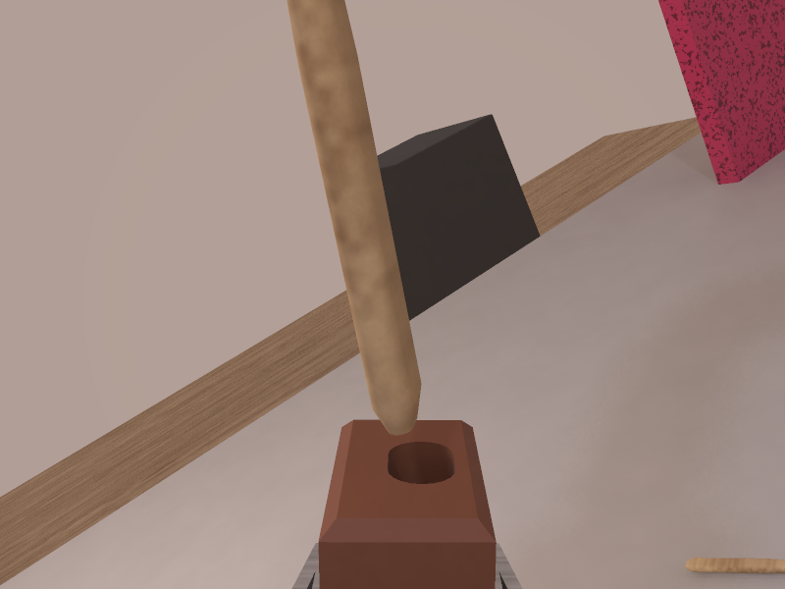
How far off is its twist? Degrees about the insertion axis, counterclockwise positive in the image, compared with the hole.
-13
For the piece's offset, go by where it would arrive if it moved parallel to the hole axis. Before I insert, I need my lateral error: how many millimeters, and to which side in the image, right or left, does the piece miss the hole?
2 mm, left
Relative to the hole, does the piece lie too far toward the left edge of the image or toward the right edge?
It lies too far toward the left edge.
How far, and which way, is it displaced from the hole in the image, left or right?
2 mm left
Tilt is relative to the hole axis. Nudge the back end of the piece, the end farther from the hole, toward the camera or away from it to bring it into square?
Away from it
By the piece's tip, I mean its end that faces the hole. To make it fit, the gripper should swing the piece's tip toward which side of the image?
Left
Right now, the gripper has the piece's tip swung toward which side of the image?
Right
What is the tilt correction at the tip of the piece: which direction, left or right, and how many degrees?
Left, 10°
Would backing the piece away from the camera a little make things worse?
No
